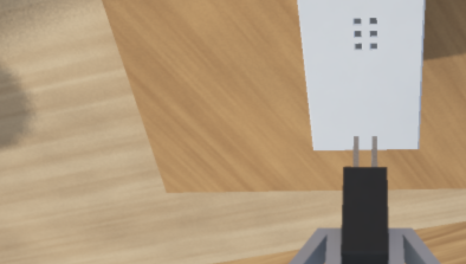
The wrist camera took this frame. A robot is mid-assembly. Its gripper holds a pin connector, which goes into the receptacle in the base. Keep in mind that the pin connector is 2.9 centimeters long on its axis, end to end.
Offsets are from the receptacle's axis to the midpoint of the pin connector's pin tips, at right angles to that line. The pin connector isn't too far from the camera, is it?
Yes, it is.
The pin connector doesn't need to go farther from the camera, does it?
No, it doesn't.
